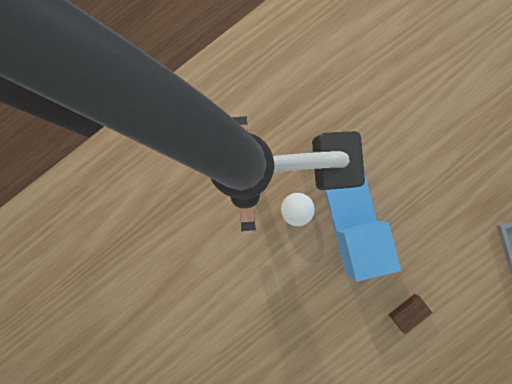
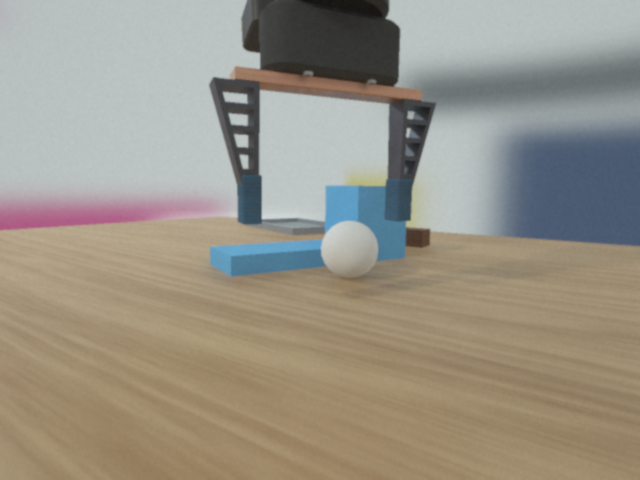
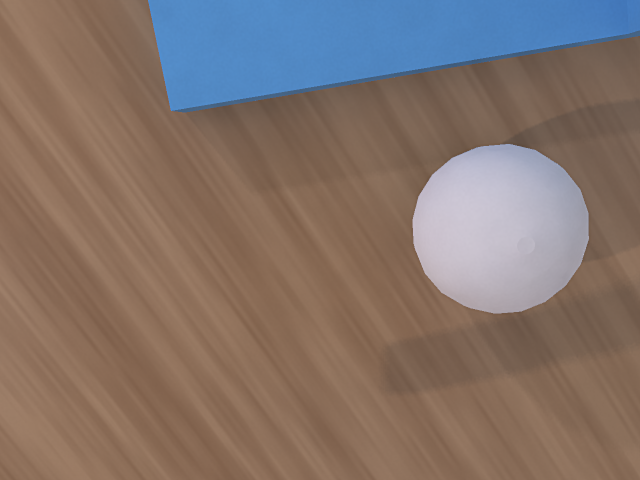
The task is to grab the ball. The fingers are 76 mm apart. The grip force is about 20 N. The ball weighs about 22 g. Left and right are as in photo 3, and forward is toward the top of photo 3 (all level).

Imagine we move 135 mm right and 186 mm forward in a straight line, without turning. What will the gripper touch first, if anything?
The stepped block
